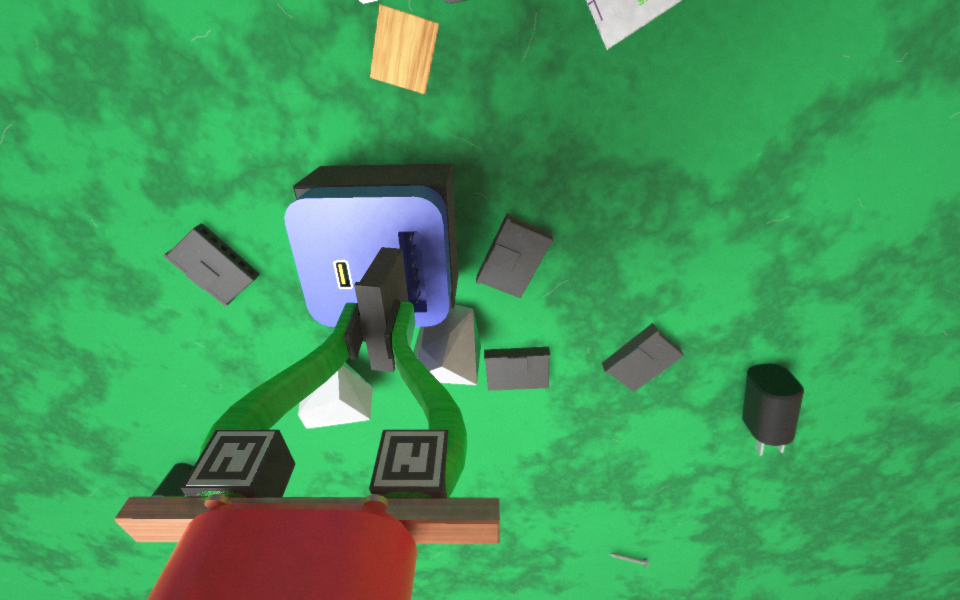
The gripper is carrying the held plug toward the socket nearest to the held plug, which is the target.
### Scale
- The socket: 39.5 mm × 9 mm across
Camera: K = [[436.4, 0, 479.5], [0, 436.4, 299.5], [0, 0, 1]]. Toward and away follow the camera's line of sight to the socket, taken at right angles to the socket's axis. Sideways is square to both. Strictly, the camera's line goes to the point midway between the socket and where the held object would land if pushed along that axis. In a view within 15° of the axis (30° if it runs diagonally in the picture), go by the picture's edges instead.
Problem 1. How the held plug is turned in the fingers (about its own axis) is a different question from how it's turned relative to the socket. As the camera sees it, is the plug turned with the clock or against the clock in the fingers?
with
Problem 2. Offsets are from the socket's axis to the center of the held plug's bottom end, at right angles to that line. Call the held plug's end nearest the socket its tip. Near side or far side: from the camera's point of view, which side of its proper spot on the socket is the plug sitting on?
Far side
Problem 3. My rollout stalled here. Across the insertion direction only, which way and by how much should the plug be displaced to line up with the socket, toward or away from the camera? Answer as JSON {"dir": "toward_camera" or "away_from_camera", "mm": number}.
{"dir": "toward_camera", "mm": 2}
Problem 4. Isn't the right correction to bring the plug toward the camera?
Yes
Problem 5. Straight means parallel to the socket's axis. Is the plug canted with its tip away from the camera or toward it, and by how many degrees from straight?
Tip toward the camera, 9°
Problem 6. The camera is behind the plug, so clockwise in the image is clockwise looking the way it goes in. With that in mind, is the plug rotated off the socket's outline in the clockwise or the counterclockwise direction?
It's rotated off in the clockwise direction.
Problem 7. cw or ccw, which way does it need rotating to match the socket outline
ccw
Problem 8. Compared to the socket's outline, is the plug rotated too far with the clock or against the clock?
with
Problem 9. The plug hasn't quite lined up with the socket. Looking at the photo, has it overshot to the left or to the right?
It has overshot to the left.
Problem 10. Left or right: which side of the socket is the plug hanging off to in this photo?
left
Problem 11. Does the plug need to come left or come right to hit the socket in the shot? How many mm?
Right, 4 mm
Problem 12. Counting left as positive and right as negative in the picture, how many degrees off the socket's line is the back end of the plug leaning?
4°
